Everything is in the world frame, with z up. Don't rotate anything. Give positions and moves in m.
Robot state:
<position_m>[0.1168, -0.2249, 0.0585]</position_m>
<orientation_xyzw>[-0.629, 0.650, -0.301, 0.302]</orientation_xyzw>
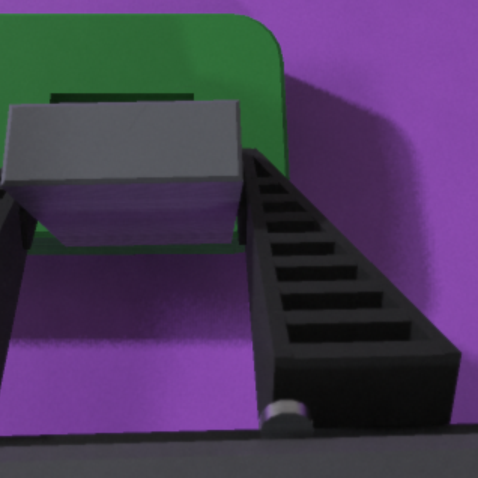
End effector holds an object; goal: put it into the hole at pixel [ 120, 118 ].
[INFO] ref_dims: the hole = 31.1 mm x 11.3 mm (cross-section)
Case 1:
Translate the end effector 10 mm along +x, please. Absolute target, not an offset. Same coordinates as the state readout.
[0.1268, -0.2249, 0.0585]
